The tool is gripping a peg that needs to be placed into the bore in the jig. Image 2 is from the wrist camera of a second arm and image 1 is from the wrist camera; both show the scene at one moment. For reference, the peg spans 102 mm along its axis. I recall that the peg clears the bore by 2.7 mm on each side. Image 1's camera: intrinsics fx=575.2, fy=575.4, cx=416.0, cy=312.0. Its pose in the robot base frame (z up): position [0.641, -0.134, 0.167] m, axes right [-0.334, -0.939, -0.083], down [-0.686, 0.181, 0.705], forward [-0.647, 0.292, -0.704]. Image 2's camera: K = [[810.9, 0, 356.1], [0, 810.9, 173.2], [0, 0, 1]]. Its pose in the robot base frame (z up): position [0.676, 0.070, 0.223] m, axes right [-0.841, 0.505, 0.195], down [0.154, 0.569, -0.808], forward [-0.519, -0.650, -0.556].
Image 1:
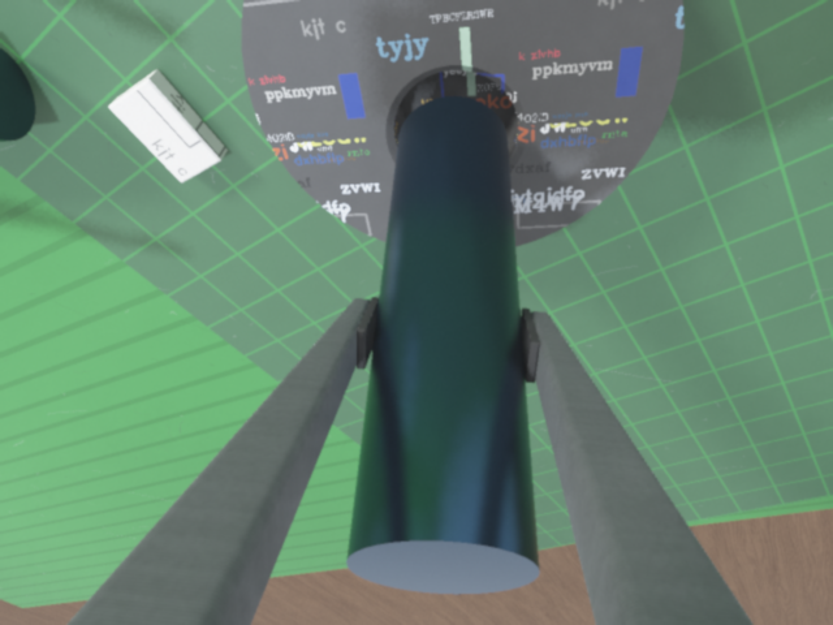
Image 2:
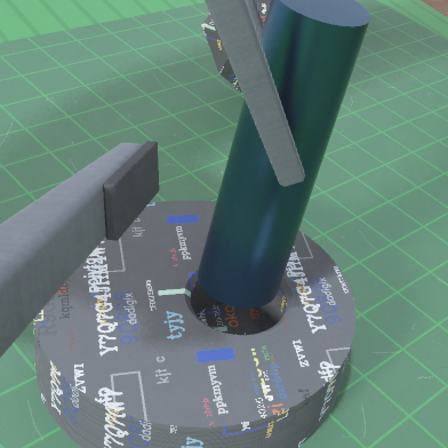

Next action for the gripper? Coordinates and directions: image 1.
Swing the peg's rear end 7° toward the camera, pivoting on its tip. Then push it straight in.
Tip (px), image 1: (452, 145)
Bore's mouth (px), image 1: (455, 136)
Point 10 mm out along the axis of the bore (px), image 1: (454, 155)
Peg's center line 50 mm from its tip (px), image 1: (448, 296)
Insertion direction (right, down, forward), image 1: [0.08, -0.71, 0.70]
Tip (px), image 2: (238, 279)
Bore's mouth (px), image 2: (239, 295)
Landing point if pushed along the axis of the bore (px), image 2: (236, 296)
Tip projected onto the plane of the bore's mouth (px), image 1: (453, 131)
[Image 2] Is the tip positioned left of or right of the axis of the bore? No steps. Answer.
Left
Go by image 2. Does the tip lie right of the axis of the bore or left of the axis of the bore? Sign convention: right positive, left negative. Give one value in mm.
-1.2
